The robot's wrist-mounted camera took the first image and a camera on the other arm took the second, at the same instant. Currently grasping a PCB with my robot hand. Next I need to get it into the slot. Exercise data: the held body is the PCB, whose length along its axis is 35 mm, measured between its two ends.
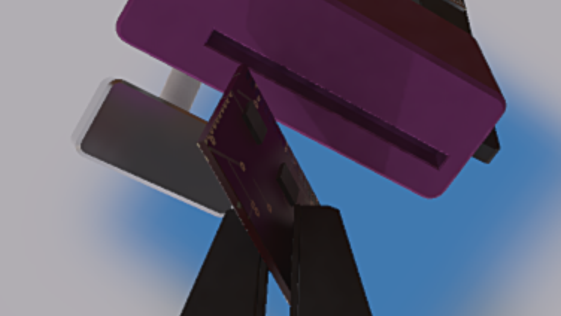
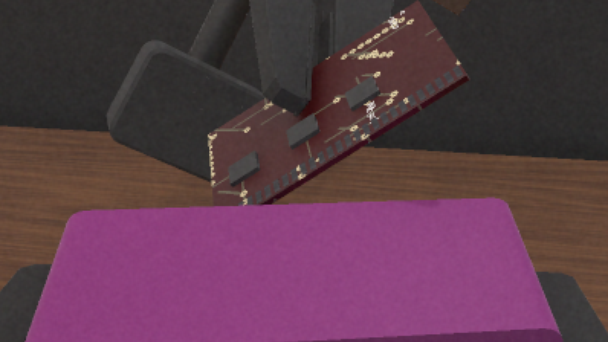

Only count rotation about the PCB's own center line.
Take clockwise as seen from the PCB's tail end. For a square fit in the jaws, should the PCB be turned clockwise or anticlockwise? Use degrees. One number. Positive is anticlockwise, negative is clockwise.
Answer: -25.7
